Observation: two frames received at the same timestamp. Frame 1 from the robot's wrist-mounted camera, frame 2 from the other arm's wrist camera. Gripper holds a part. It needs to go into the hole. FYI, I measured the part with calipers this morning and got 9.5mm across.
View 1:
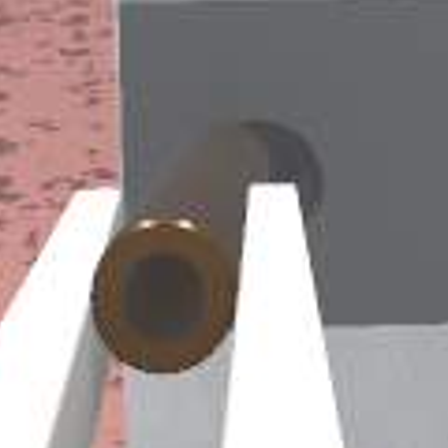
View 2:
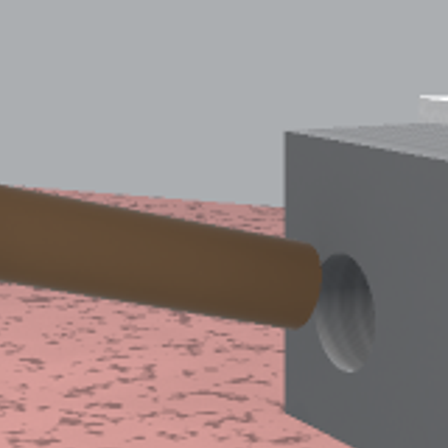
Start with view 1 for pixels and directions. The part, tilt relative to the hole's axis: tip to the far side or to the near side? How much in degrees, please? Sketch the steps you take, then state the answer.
Tip at (221, 173)
50 mm back along its center line: (176, 267)
If it were straight, that would be at (183, 443)
The difference has a component of 164.0 px to the near side
At about 14.13 px/mm, that's 164.0 / 14.13 = 11.6 mm
Its back end leans asin(11.6 / 50) = 13° that way, so its tip points to the far side
Final answer: Far side, 13 degrees
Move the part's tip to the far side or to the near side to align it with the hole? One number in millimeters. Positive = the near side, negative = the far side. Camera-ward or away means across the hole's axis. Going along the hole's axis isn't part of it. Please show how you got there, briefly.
View 1: tip at (221, 173), hole at (258, 184)
View 2: tip at (297, 285), hole at (343, 312)
Let g be the gap along the axis, d the offset away from view 1's camera, and s the offset to the right in view 1
s ≈ -3.6 mm
In view 1 it looks -0.7 mm out along the axis: 0.36 g + 0.93 d + 0.02 s = -0.7
In view 2 it looks 4.5 mm out along the axis: 0.87 g + 0.18 d - 0.46 s = 4.5
Solving: g = 3.7 mm, d = -2.1 mm
Final answer: -2.1
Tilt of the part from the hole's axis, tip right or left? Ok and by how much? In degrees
Right, 2 degrees
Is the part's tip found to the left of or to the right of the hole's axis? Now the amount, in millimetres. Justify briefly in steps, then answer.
Tip at (221, 173), hole at (258, 184)
Gap along the axis ≈ 3.7 mm
Pushed straight in, it lands at (223, 159)
Its miss has a component of 37.5 px left
Scale that way ≈ 10.31 px/mm
Offset = 37.5 / 10.31 = 3.6 mm
Final answer: Left, 3.6 mm
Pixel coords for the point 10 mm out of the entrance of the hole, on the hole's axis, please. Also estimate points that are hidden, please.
(254, 226)
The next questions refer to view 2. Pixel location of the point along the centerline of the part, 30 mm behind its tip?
(38, 240)
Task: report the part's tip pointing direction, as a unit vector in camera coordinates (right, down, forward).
[0.91, 0.17, 0.37]
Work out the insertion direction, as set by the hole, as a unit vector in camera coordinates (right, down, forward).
[0.93, -0.06, 0.36]
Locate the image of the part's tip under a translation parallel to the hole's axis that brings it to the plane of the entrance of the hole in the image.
(327, 282)
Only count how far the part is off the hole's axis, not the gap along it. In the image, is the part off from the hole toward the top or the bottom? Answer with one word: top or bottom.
top
